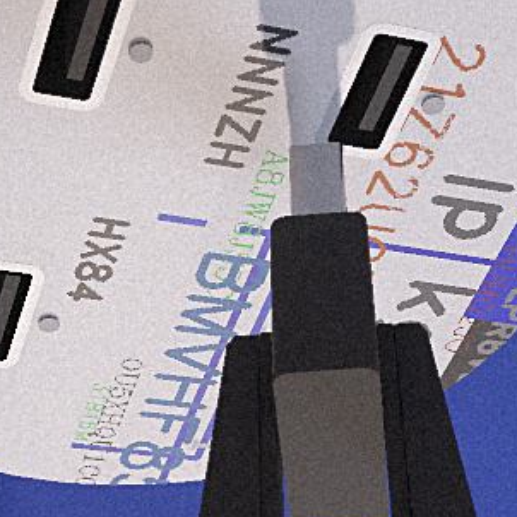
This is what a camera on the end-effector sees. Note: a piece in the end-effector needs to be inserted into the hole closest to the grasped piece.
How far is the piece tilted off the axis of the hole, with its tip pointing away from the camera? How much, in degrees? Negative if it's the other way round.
7

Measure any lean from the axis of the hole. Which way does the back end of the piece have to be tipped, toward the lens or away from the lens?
Away from the lens

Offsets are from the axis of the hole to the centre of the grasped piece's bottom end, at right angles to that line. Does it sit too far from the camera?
Yes.

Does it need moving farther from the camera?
No.

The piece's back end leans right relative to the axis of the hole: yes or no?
No

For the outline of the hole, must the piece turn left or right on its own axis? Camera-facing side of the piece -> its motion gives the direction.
Right

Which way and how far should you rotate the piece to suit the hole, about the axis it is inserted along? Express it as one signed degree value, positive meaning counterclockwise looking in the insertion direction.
-23°

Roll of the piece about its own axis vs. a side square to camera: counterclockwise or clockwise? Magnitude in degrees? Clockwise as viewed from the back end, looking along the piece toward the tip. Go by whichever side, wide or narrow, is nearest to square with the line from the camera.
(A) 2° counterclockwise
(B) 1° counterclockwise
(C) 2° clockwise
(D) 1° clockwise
A

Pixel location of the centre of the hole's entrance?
[376, 93]

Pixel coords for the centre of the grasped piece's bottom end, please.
[320, 198]

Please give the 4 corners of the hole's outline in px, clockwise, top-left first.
[375, 31], [429, 42], [377, 150], [325, 141]

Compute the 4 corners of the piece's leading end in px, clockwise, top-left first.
[288, 144], [341, 139], [350, 249], [299, 253]

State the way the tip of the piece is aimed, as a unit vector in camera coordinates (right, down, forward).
[-0.01, -0.63, 0.78]

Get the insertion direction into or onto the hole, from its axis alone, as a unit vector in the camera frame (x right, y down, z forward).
[-0.12, -0.70, 0.70]

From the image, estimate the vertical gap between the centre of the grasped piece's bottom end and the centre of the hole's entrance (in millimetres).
4.9 mm

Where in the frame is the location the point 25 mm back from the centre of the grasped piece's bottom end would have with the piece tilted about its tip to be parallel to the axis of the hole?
[365, 425]

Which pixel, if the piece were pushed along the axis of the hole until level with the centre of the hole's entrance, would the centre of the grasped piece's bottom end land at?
[312, 160]
